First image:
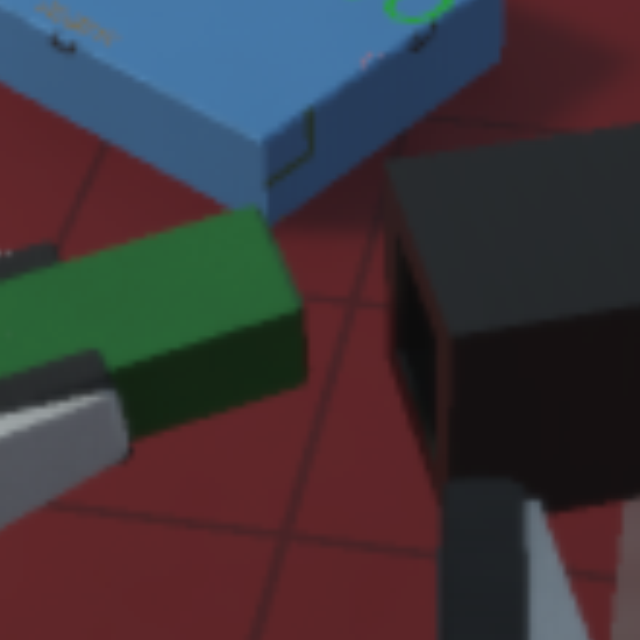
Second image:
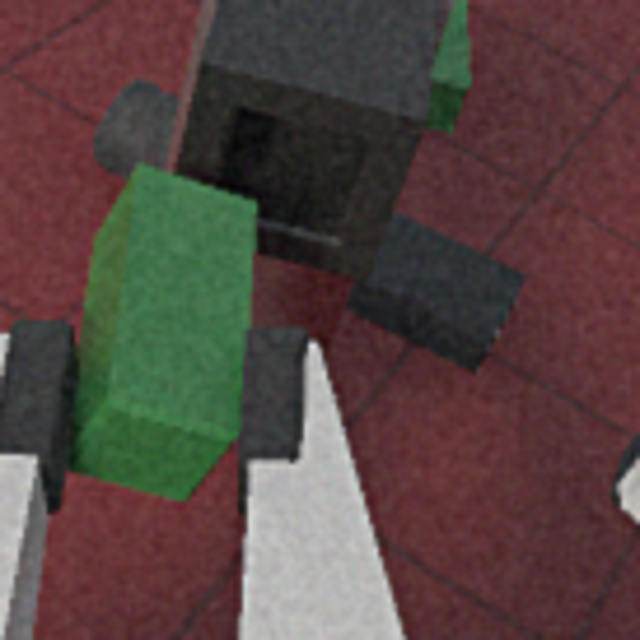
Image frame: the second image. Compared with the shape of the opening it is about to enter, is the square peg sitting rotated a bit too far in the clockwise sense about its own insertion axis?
Yes
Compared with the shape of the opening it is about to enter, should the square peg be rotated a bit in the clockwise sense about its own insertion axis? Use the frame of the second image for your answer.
No
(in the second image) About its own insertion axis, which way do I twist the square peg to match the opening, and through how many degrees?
Counterclockwise, through 13 degrees.
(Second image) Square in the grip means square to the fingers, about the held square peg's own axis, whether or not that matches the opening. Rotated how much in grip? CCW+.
-25°
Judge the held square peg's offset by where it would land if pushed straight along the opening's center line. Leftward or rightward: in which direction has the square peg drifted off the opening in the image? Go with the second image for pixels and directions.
Leftward
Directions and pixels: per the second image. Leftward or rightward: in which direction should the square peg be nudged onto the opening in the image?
Rightward
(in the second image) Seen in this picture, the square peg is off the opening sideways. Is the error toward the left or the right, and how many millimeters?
Toward the left, 10.0 mm
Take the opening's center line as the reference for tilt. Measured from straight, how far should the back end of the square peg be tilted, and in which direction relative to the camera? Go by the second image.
5°, toward the camera
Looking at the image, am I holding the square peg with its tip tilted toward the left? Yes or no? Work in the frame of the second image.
Yes
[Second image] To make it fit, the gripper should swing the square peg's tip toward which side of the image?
Right
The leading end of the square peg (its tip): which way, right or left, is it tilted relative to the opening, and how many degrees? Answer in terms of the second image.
Left, 7°
